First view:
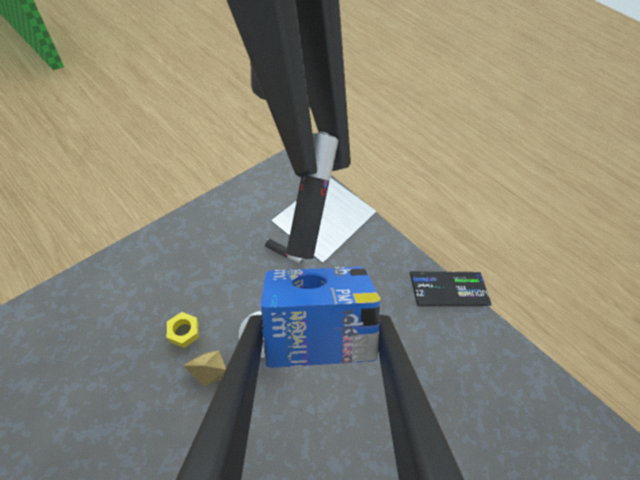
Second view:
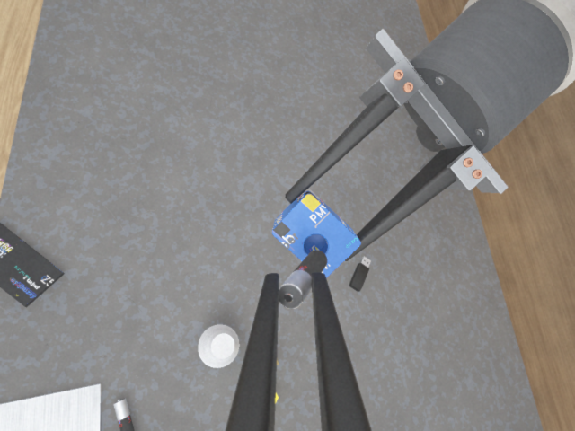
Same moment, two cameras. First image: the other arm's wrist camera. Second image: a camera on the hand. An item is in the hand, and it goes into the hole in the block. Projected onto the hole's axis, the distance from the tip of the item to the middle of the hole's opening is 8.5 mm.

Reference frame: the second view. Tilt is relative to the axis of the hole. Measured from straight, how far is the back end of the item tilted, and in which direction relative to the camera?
4.4°, toward the camera
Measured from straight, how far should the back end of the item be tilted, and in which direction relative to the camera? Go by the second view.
4.4°, away from the camera
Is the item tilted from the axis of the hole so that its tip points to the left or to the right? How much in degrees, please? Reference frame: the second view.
17.6 deg right
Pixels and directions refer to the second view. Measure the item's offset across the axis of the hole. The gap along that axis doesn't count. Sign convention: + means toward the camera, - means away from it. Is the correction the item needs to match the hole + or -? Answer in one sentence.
The correction is +.
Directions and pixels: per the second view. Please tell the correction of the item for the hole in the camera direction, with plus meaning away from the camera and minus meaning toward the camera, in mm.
-4 mm
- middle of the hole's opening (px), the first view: (309, 280)
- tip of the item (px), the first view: (299, 256)
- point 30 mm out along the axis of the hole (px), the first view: (307, 200)
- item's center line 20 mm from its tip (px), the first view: (310, 202)
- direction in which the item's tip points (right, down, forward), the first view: [-0.20, 0.98, 0.09]
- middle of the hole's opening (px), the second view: (315, 246)
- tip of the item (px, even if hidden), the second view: (317, 259)
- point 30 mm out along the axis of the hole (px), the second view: (320, 267)
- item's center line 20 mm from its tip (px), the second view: (306, 274)
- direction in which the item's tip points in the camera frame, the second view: [0.33, -0.20, 0.92]
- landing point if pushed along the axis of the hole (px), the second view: (316, 254)
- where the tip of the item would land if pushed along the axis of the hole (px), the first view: (300, 277)
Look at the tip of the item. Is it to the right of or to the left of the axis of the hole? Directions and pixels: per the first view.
left
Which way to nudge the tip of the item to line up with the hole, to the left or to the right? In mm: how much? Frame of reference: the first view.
3 mm right
